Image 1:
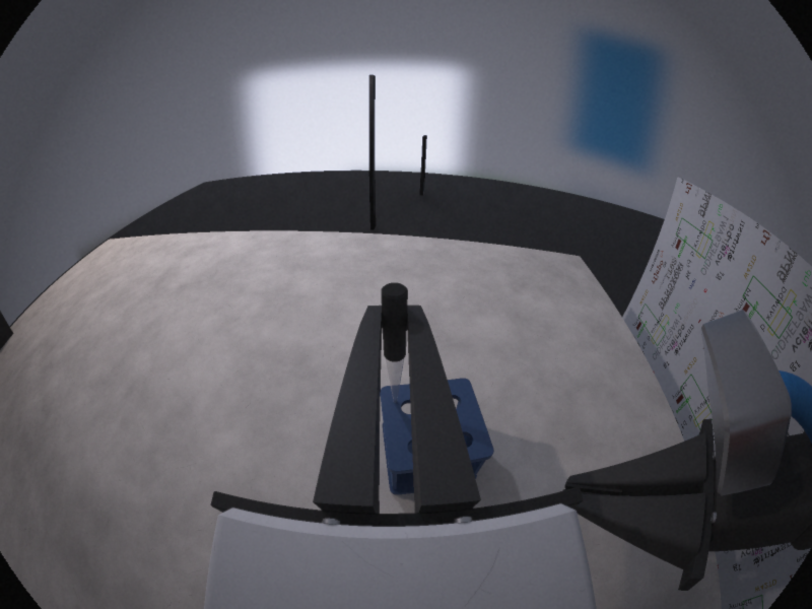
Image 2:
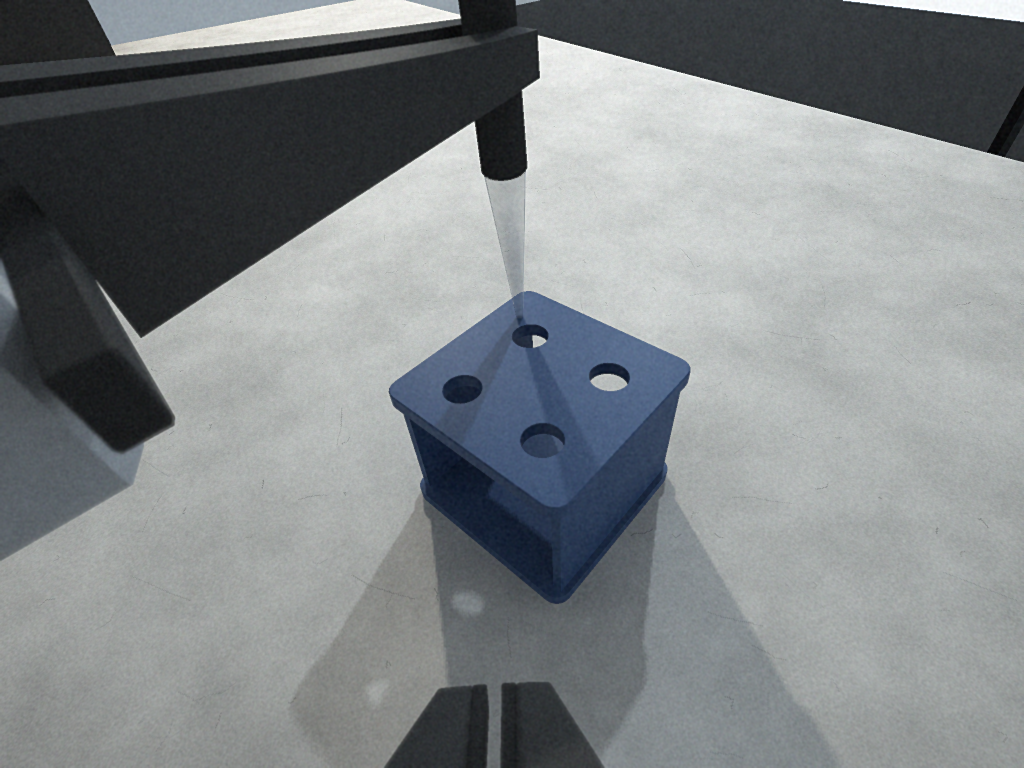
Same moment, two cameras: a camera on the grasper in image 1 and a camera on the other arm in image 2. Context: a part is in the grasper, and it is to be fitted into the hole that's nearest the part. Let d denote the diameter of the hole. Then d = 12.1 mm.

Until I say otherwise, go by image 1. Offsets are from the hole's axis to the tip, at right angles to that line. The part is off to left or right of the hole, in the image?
Left
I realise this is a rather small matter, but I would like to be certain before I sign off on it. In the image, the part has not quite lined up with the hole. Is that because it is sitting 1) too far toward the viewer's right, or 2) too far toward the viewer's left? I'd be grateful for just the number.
2
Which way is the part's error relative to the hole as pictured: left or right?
Left
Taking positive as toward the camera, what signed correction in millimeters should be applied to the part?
+3.8 mm
